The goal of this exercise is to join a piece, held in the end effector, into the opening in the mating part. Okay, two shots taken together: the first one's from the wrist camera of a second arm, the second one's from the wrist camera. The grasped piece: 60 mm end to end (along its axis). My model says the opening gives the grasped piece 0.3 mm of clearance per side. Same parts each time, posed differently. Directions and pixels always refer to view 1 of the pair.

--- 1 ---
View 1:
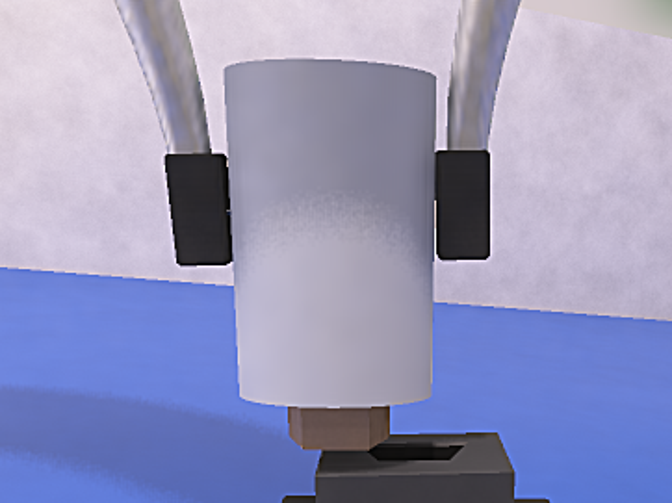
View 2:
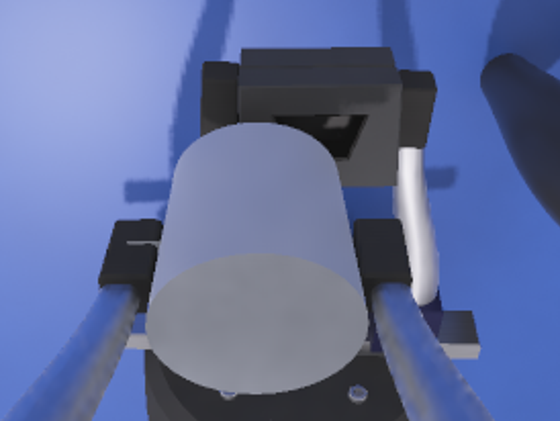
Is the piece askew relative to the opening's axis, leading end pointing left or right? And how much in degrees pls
left, 1.2°
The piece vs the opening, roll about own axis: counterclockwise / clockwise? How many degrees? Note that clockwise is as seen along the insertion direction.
clockwise, 0.6°
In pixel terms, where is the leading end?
x=337, y=444

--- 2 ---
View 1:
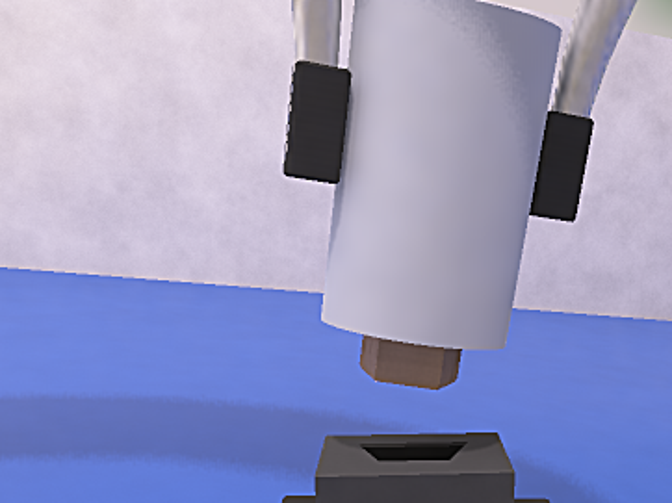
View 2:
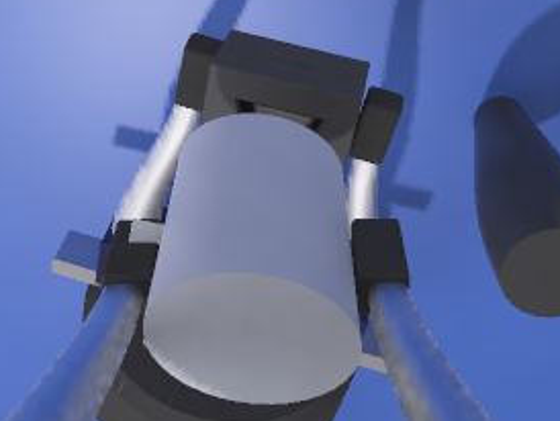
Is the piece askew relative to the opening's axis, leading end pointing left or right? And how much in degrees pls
left, 8.9°
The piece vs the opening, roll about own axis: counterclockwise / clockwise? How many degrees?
clockwise, 2.9°
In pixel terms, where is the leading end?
x=407, y=380

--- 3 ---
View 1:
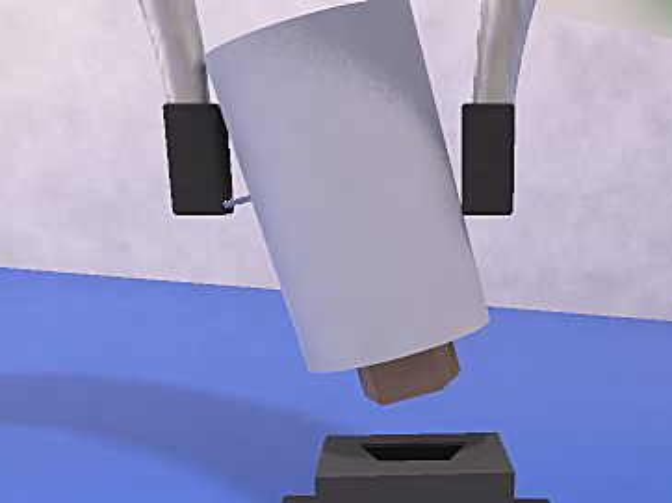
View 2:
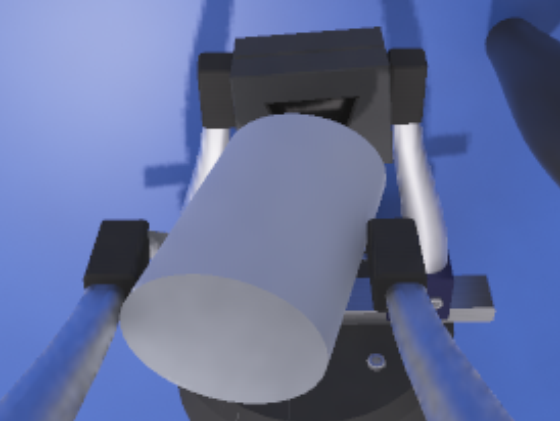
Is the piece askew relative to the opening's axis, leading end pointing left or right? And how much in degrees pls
right, 15.1°
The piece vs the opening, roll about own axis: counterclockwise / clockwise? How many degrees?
clockwise, 2.7°
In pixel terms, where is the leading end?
x=412, y=391
